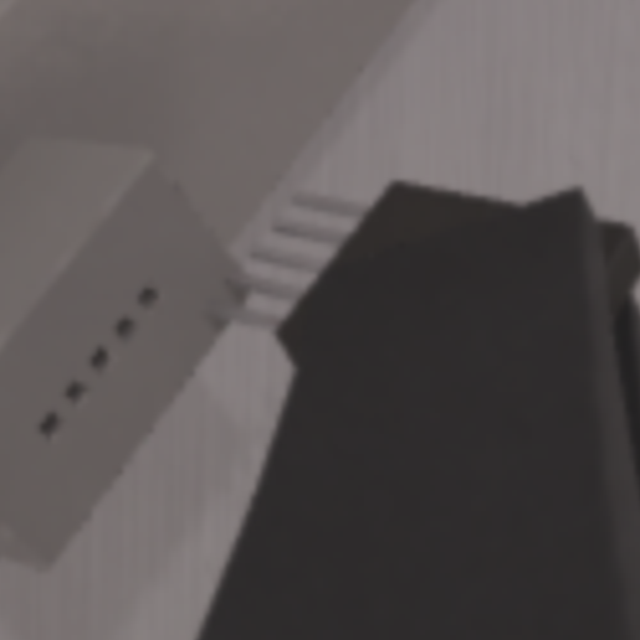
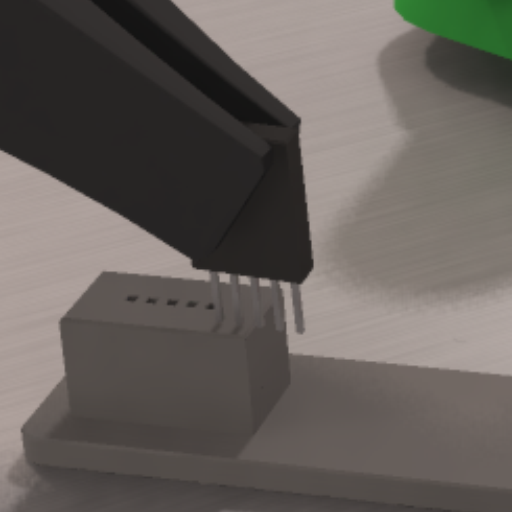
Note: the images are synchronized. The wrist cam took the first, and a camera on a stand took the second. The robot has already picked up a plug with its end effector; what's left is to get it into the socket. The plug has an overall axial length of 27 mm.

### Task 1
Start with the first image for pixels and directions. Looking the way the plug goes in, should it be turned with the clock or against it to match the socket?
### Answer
Against it
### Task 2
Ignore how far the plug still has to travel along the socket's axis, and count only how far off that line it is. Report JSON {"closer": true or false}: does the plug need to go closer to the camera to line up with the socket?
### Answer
{"closer": true}
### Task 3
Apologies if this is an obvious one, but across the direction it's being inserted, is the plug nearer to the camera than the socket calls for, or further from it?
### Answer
further
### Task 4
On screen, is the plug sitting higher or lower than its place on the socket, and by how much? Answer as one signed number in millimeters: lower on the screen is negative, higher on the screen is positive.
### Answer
+8.7 mm
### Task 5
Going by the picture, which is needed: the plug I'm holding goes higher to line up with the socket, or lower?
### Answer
lower
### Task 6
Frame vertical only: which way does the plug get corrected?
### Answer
Toward the bottom
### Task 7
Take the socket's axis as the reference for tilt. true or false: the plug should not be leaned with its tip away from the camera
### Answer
false
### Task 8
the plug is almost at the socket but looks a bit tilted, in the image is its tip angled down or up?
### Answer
its tip is angled up.
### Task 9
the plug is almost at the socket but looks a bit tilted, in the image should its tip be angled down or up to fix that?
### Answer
its tip should be angled down.
